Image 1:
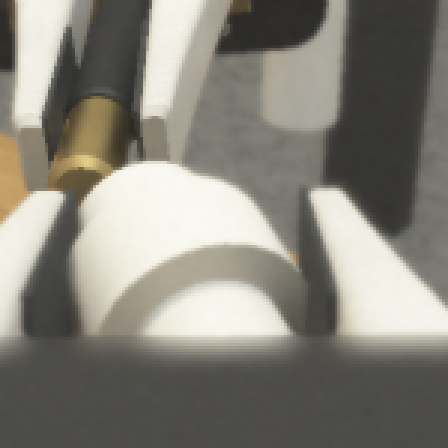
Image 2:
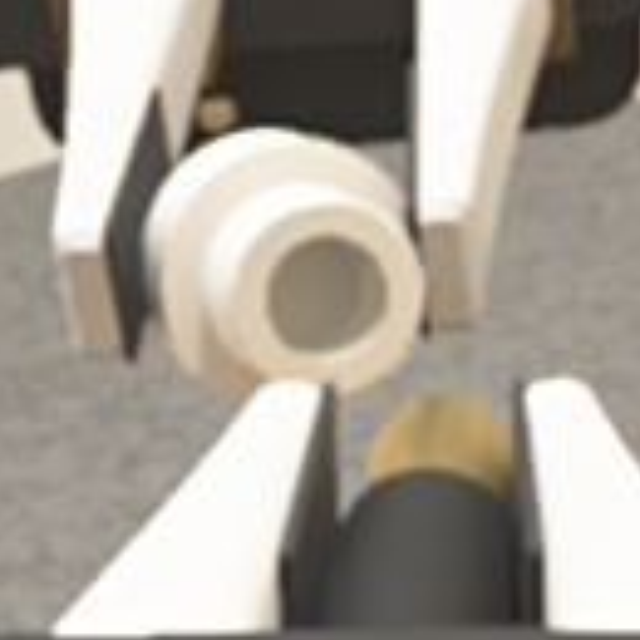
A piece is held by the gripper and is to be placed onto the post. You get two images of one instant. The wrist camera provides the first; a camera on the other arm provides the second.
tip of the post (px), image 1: (83, 192)
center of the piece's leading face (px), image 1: (142, 222)
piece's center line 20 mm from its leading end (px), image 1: (197, 328)
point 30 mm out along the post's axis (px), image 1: (47, 328)
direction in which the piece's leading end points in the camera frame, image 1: [-0.35, -0.52, 0.78]
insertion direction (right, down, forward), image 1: [0.01, -0.51, 0.86]
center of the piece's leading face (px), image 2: (328, 298)
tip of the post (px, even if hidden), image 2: (446, 455)
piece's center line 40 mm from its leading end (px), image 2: (231, 248)
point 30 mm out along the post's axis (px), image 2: (463, 353)
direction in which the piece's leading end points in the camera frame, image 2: [0.33, 0.15, -0.93]
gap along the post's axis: 20 mm
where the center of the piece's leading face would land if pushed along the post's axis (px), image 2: (296, 359)
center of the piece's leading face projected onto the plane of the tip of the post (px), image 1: (155, 141)
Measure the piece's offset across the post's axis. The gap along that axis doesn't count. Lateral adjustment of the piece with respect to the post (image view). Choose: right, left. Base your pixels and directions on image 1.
Left
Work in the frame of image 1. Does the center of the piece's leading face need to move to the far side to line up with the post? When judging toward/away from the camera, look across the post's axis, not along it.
yes
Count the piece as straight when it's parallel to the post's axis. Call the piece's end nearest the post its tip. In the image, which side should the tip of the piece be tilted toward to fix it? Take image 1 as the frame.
Right
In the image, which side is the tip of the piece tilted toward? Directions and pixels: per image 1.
Left
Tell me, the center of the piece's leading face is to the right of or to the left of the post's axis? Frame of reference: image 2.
left
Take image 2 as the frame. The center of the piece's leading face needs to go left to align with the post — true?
no
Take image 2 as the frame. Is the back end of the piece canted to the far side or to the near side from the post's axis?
far side
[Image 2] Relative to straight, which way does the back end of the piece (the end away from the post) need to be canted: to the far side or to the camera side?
Camera side
